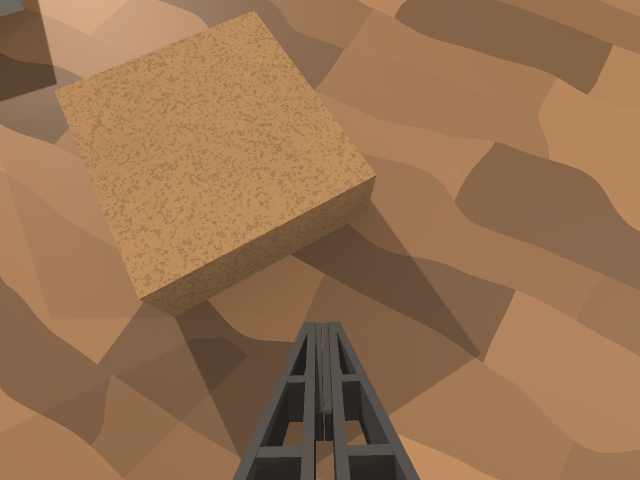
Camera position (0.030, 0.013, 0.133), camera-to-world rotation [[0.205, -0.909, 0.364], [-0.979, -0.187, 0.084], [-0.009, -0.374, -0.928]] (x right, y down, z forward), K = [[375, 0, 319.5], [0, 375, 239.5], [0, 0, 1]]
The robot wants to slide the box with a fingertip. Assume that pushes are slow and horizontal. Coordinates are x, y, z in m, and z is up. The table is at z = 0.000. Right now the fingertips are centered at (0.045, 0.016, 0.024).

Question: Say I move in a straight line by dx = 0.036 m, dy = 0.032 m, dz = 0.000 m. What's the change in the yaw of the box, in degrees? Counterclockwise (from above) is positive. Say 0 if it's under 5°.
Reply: 0

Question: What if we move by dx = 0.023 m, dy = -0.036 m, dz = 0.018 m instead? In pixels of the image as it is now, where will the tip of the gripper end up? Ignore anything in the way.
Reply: (476, 264)

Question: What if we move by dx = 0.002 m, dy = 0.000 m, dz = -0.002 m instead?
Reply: (323, 326)

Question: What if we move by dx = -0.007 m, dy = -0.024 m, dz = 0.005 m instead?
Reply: (405, 375)
